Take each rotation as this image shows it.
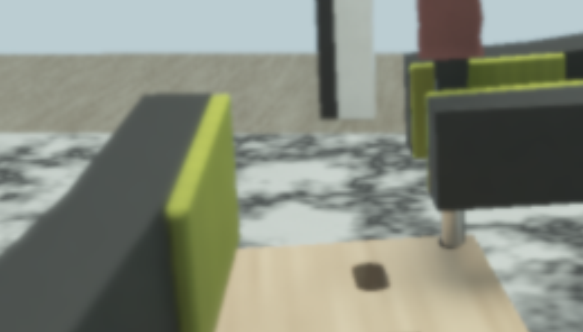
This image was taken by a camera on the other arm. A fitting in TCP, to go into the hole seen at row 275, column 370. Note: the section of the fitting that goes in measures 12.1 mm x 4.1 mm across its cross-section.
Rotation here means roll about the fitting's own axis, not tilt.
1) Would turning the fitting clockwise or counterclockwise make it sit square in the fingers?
Counterclockwise

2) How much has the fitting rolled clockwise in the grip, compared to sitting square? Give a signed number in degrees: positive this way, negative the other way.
7.9
